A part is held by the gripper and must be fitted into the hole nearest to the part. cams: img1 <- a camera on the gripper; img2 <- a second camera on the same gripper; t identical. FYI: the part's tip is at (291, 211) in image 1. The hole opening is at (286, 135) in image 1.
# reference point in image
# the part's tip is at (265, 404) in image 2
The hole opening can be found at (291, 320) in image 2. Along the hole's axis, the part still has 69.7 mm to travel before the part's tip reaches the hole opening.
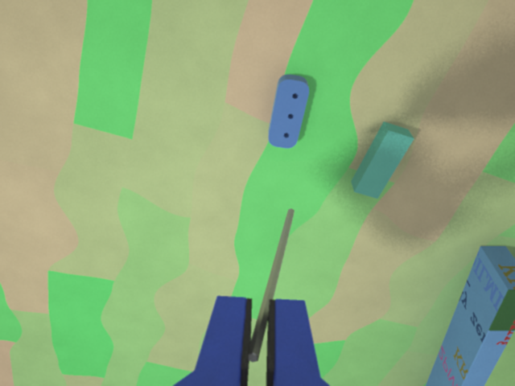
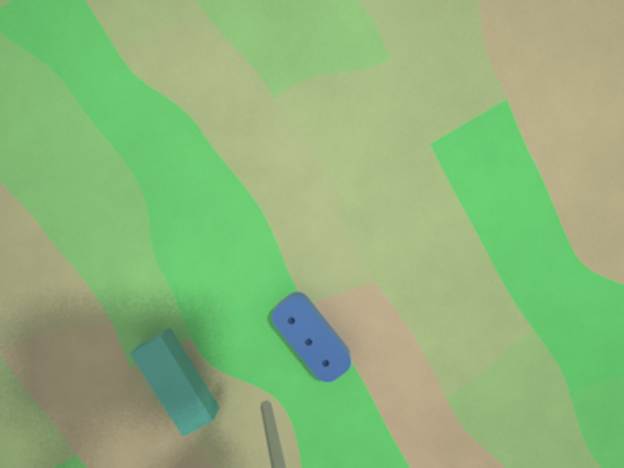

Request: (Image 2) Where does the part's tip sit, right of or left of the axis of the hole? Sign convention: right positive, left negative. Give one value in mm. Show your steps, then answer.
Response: Tip at (265, 404), hole at (291, 320)
Gap along the axis ≈ 69.7 mm
Pushed straight in, it lands at (291, 320)
Its miss has a component of 0.0 px left
Scale that way ≈ 2.42 px/mm
Offset = 0.0 / 2.42 = 0.0 mm
Final answer: 0.0

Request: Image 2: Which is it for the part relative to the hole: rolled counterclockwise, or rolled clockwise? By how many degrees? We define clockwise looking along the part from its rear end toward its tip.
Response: Can't tell exactly from this view: somewhere between 1° clockwise and 33° counterclockwise. I'd look again from closer, or from another side.

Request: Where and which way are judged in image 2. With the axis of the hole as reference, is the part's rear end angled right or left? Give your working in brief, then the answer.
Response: Tip at (265, 404)
20 mm back along its center line: (274, 448)
If it were straight, that would be at (252, 448)
The difference has a component of 21.5 px right
At about 4.37 px/mm, that's 21.5 / 4.37 = 4.9 mm
Its rear end leans asin(4.9 / 20) = 14° that way, so its tip points left
Final answer: right
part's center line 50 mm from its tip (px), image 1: (272, 282)
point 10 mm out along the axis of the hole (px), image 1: (286, 143)
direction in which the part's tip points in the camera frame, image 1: [0.19, -0.39, 0.90]
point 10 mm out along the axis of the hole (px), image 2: (288, 329)
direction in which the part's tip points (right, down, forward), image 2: [-0.20, -0.16, 0.97]
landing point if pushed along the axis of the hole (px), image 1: (286, 135)

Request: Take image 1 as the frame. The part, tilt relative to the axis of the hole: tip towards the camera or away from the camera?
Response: away

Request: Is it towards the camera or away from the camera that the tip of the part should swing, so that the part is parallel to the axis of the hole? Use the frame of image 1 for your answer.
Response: towards
